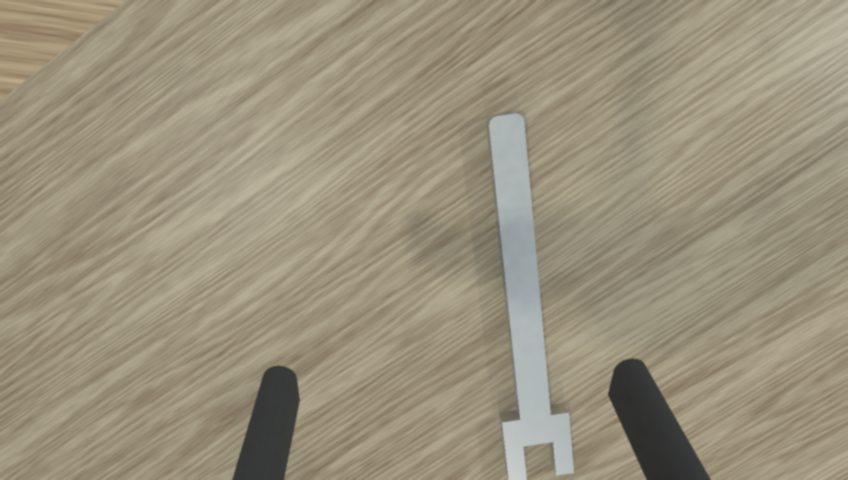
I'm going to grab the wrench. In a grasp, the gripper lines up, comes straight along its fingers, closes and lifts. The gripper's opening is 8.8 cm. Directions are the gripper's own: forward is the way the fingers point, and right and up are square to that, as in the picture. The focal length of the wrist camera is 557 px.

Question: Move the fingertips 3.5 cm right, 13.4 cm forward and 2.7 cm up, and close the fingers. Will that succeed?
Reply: No
